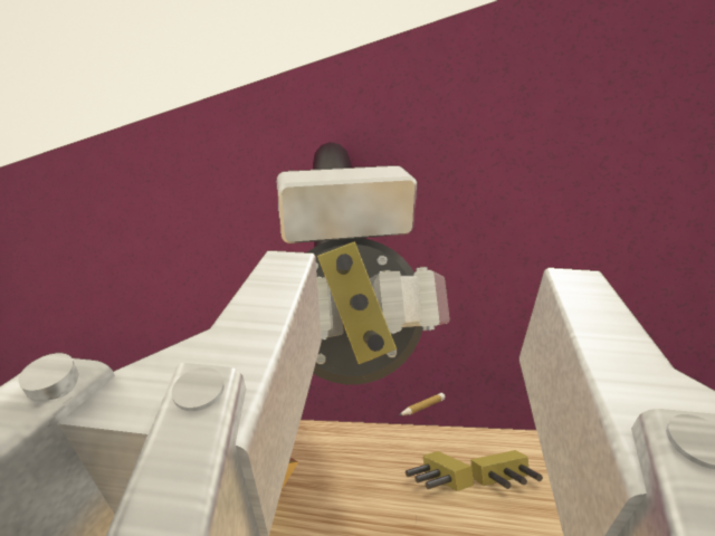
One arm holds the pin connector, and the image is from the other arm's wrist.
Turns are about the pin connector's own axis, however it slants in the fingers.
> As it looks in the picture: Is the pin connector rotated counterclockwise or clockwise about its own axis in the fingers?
counterclockwise
